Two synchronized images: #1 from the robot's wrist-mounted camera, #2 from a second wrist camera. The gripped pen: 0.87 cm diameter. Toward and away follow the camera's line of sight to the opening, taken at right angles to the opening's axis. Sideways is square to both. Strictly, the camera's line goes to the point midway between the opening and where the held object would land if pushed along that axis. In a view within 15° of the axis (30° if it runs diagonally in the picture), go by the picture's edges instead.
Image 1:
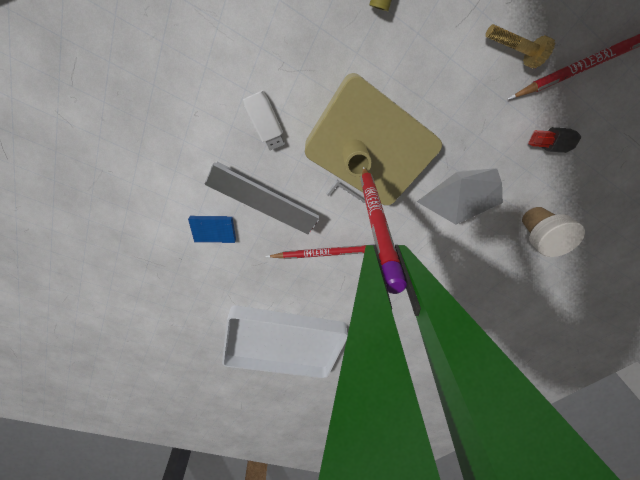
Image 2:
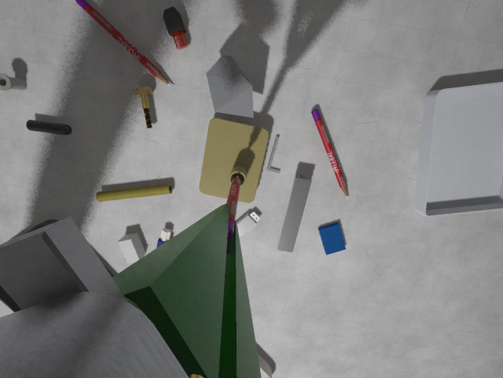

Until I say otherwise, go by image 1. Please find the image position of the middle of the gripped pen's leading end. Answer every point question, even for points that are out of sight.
(363, 167)
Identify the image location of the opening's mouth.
(358, 164)
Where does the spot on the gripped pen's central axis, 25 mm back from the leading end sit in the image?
(367, 181)
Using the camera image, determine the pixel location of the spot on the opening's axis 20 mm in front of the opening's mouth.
(362, 175)
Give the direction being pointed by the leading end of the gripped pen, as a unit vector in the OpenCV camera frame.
[0.02, -0.58, 0.81]
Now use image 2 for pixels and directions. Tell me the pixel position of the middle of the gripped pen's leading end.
(237, 176)
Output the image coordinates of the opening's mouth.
(237, 179)
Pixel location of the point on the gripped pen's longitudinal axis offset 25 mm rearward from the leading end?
(236, 183)
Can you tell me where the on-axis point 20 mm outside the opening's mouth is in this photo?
(236, 184)
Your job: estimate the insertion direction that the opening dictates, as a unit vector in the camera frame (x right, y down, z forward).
[0.00, -0.29, 0.96]
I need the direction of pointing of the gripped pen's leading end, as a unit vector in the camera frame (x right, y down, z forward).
[0.00, -0.33, 0.95]
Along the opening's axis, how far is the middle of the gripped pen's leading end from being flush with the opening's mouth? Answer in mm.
1.8 mm
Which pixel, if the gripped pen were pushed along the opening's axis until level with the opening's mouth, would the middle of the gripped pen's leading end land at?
(237, 175)
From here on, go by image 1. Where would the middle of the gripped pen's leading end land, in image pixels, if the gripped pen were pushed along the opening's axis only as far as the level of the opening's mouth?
(363, 166)
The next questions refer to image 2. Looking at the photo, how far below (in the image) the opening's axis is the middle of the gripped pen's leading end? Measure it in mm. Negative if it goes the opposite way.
-4.2
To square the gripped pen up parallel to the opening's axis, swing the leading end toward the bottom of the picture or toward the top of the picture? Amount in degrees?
2° down
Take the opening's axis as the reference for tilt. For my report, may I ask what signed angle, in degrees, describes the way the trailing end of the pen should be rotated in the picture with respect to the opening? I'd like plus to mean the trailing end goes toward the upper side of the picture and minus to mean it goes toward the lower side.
+2°
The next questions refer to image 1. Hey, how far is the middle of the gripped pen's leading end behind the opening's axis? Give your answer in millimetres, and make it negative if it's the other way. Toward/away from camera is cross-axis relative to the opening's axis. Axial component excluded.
3.0
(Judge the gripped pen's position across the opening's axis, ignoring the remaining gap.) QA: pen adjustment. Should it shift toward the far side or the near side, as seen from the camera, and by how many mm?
Near side, 3.0 mm
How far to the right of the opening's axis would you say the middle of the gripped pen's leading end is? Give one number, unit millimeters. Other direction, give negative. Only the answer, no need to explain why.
2.9
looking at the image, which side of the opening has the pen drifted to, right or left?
right
